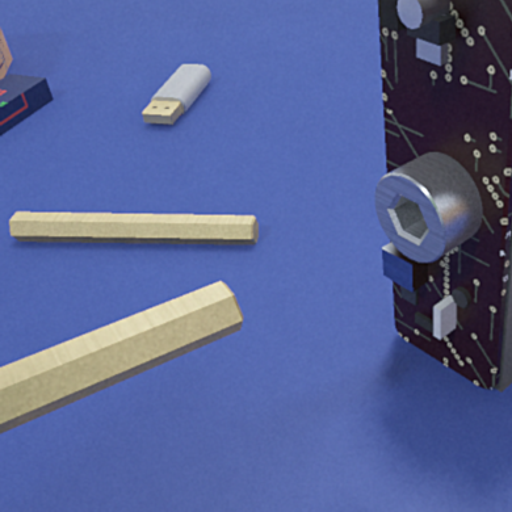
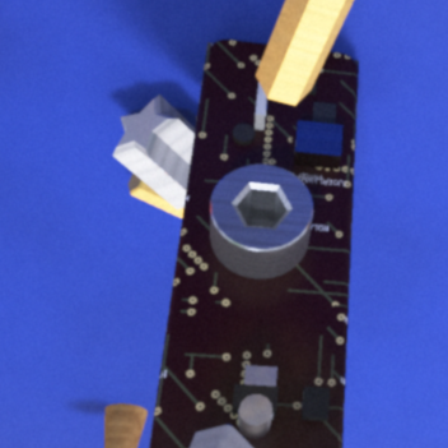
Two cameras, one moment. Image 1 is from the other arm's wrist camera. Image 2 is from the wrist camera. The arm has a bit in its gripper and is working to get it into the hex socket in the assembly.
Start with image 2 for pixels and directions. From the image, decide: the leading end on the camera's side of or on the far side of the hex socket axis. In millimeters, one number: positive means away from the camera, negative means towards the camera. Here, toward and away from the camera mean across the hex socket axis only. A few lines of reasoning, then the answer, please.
Image 2: leading end at (282, 84), hex socket at (262, 205)
Image 1: leading end at (233, 304), hex socket at (407, 219)
Let g be the gap along the axis, d the offset away from image 2's camera, and s the offset to the right in image 2
s ≈ 2.0 mm
In image 2 it looks 20.9 mm out along the axis: 0.52 g + 0.85 d - 0.01 s = 20.9
In image 1 it looks 35.2 mm out along the axis: 0.81 g + 0.4 d + 0.43 s = 35.2
Solving: g = 43.3 mm, d = -1.9 mm
Final answer: -1.9

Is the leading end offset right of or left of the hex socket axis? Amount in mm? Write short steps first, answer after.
Leading end at (282, 84), hex socket at (262, 205)
Gap along the axis ≈ 43.5 mm
Pushed straight in, it lands at (271, 215)
Its miss has a component of 9.9 px right
Scale that way ≈ 4.85 px/mm
Offset = 9.9 / 4.85 = 2.0 mm
Final answer: 2.0 mm right

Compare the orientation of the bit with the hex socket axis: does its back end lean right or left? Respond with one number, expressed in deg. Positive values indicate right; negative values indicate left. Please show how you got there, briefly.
Leading end at (282, 84)
10 mm back along its center line: (298, 47)
If it were straight, that would be at (285, 45)
The difference has a component of 12.9 px right
At about 6.23 px/mm, that's 12.9 / 6.23 = 2.1 mm
Its back end leans asin(2.1 / 10) = 12° that way, so its leading end points left
Final answer: 12
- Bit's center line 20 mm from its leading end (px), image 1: (122, 350)
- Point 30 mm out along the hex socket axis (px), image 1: (300, 283)
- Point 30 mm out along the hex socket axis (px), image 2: (268, 120)
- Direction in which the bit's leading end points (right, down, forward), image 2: [-0.39, 0.47, 0.79]
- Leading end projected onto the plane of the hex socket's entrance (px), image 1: (400, 208)
